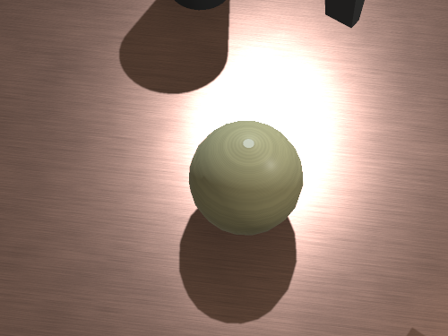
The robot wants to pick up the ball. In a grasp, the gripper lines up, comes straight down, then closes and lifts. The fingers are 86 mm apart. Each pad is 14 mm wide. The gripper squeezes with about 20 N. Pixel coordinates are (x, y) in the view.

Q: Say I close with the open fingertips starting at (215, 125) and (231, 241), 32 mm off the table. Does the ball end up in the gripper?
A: Yes
